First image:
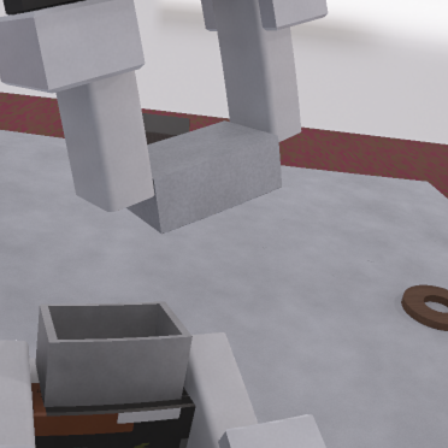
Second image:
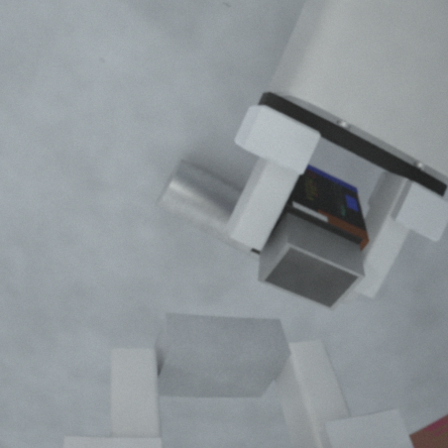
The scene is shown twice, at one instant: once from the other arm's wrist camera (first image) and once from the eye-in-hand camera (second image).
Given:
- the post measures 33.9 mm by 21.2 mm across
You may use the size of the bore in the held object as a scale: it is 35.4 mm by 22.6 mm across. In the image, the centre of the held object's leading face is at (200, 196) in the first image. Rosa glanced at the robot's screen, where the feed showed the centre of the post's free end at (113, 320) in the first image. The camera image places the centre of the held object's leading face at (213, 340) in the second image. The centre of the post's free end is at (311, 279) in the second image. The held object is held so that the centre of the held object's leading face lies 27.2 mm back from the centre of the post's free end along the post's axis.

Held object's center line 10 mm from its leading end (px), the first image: (196, 163)
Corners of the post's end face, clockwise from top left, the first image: (39, 303), (165, 301), (192, 336), (49, 342)
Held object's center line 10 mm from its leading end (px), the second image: (217, 364)
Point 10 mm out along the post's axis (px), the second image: (312, 299)
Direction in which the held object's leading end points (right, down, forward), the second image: [-0.04, -0.47, 0.88]
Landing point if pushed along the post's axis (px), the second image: (223, 284)
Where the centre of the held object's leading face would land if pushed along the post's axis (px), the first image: (188, 288)
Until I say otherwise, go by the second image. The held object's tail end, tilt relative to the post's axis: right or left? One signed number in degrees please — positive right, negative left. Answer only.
16.2
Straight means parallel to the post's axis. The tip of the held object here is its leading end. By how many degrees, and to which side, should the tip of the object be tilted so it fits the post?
16.2° to the right
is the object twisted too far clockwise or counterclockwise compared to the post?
counterclockwise
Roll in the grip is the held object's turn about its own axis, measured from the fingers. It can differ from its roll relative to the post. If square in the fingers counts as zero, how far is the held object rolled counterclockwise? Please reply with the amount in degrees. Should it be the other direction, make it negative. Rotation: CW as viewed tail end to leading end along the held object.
-7.5
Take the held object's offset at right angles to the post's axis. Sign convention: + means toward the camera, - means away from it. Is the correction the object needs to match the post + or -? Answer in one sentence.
The correction is +.
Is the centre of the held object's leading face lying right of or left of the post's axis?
Left
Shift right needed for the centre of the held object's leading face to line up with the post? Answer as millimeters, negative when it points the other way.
33
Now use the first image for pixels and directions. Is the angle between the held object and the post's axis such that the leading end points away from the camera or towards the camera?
Away
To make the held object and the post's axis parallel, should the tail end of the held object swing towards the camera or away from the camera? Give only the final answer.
Away
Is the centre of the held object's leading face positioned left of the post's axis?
No
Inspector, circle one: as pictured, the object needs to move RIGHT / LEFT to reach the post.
Left
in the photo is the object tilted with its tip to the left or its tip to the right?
right
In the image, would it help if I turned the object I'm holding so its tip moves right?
No
